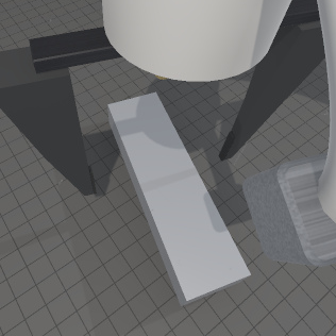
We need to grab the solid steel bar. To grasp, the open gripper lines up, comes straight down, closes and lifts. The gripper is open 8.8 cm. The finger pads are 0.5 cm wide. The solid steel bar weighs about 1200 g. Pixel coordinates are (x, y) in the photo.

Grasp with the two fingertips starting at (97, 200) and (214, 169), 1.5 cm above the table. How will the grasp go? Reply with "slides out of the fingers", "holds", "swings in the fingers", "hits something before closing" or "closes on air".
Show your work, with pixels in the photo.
Way in: clear.
The fingers overlap it by 0.9 cm from their tips.
Width at the pads: 4.1 cm
Once gripped, the pads press on it head-on.
Weight: about 1200 g
Center of mass: (166, 184), 0.1 cm horizontally from the middle of where it's gripped
The pads can hold that.
Answer: holds
